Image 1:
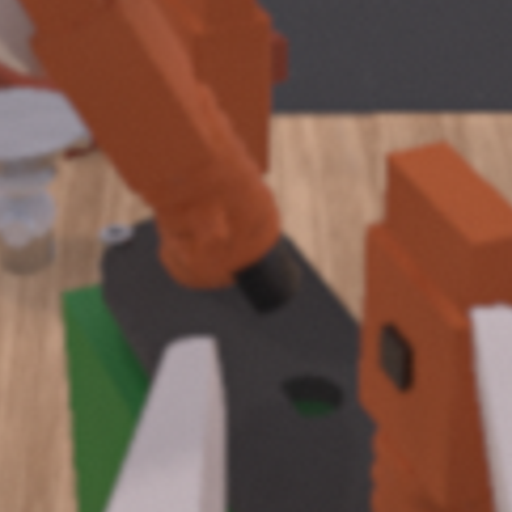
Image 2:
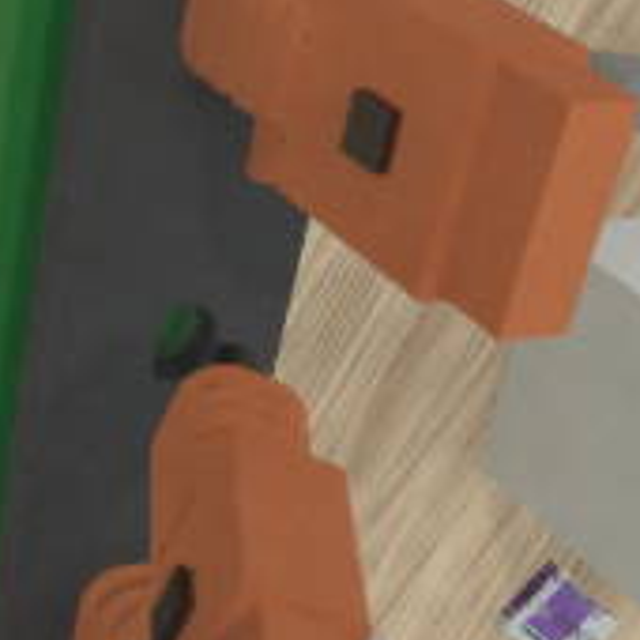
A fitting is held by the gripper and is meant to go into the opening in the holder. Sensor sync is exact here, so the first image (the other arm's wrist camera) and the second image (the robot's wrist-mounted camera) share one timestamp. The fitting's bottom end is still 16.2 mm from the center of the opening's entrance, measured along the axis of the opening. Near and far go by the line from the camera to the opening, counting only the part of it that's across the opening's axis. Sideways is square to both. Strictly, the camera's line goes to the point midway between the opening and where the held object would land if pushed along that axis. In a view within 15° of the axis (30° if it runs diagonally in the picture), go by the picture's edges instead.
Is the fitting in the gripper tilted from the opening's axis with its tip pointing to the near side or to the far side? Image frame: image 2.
far side
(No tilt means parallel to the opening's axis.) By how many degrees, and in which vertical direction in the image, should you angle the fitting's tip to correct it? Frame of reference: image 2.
18° down
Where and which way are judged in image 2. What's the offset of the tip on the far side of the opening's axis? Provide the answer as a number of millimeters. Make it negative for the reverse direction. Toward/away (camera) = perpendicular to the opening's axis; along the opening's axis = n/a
-5.8
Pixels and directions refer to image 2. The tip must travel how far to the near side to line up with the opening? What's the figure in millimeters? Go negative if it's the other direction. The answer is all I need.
-5.8
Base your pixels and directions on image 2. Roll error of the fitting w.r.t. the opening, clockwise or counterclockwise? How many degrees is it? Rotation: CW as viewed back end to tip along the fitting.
clockwise, 13°
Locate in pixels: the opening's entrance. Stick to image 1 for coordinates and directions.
x=308, y=396
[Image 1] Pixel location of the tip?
x=270, y=289
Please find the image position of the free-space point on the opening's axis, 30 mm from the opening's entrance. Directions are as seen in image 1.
x=311, y=210
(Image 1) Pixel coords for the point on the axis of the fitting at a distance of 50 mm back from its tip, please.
x=91, y=18
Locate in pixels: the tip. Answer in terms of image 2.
x=224, y=381
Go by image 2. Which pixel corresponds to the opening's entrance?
x=179, y=342
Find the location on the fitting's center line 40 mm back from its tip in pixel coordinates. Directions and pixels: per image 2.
x=239, y=595
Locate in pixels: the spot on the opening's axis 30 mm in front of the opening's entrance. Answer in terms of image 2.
x=315, y=477
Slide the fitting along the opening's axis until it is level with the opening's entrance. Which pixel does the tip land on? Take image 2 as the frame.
x=154, y=312
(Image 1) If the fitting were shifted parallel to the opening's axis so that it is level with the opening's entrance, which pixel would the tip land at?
x=270, y=386
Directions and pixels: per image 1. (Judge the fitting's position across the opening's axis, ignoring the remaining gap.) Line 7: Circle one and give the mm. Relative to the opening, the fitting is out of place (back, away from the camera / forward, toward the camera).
Back, away from the camera, 2.2 mm
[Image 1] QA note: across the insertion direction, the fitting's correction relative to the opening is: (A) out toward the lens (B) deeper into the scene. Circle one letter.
A
